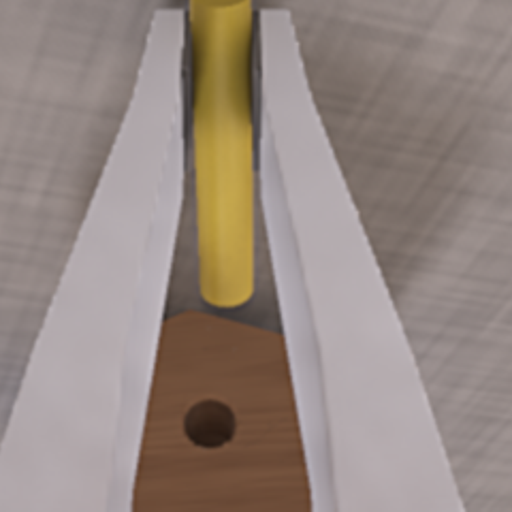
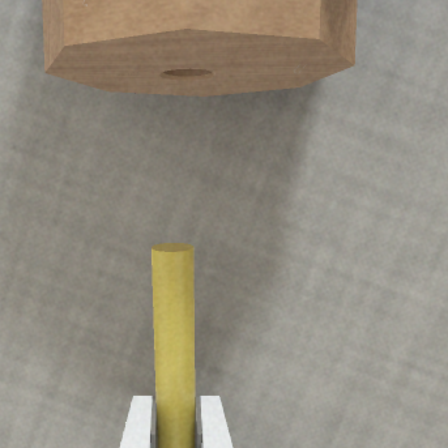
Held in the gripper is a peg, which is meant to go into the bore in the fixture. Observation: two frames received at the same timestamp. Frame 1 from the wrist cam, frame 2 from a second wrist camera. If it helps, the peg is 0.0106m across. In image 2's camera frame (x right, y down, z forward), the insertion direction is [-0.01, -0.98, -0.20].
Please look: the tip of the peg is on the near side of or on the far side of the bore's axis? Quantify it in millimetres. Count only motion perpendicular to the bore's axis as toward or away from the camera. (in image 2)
7.2 mm to the far side
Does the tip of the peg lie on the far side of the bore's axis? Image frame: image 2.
Yes
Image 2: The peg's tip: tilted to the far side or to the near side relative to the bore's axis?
Near side
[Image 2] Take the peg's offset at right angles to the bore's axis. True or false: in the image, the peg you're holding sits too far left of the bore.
True
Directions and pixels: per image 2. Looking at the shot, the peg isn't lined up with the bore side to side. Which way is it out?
Left
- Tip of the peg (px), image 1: (226, 287)
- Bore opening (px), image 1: (209, 421)
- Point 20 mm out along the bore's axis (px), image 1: (208, 371)
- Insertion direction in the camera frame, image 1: [0.01, 0.75, 0.66]
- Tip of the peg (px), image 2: (172, 247)
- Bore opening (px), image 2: (187, 74)
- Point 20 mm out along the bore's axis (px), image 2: (187, 165)
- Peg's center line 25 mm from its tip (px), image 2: (174, 342)
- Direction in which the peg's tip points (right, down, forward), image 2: [-0.02, -0.92, -0.39]
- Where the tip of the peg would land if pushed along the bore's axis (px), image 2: (171, 81)
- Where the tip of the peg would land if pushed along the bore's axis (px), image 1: (227, 391)
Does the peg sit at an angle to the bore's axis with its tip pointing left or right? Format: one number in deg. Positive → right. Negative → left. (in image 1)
1
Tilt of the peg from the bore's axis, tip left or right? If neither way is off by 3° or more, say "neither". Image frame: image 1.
neither
